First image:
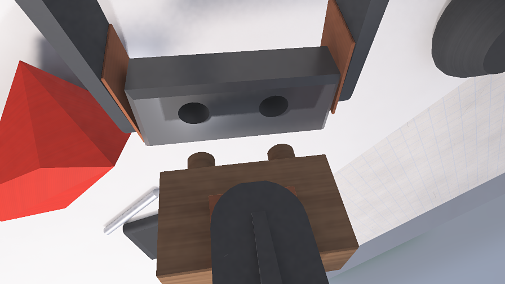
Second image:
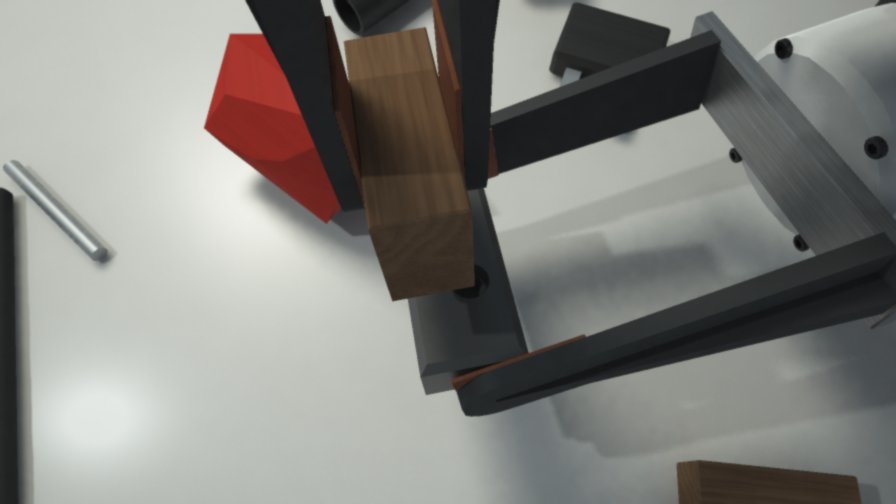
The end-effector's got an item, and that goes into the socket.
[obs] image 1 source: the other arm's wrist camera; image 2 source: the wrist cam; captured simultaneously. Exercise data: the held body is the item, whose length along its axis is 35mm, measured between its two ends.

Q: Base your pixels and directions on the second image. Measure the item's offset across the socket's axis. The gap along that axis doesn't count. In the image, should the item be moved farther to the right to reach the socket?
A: Yes
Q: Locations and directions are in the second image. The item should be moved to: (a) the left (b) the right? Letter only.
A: b
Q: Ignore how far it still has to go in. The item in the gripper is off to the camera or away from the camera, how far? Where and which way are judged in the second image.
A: To the camera, 1.4 mm.
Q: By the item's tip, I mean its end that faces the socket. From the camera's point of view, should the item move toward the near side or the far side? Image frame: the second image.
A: Toward the far side.
